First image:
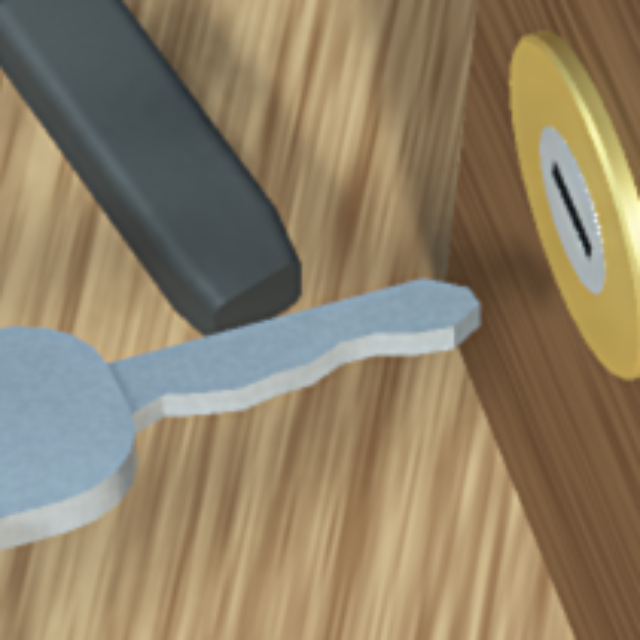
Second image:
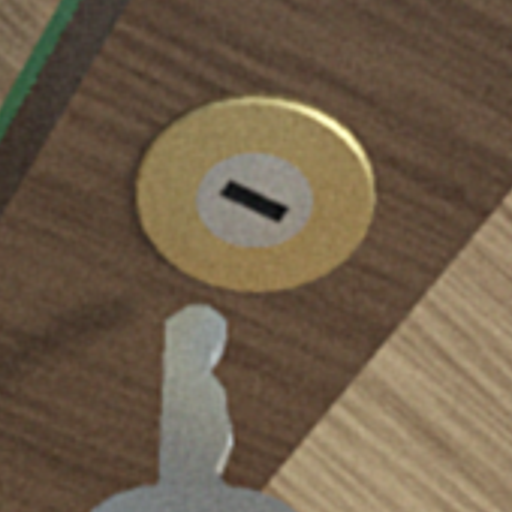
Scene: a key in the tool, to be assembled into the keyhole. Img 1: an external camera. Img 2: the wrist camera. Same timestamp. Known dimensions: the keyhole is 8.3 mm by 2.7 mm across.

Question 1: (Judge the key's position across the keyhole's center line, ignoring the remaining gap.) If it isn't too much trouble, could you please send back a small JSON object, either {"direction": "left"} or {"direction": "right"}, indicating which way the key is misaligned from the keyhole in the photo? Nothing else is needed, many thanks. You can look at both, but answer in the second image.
{"direction": "left"}

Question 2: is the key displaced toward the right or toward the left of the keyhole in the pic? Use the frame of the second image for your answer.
toward the left

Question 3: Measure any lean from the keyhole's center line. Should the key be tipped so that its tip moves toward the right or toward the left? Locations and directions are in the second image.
Its tip should move toward the right.

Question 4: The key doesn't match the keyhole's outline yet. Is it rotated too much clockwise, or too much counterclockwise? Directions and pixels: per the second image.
It's rotated too much counterclockwise.

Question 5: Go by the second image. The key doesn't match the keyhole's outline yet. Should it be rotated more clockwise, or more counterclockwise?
It should be rotated more clockwise.

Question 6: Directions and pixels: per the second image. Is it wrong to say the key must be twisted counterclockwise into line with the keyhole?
Yes

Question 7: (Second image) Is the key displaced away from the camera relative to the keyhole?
Yes

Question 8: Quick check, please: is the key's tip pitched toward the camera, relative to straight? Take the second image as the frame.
No
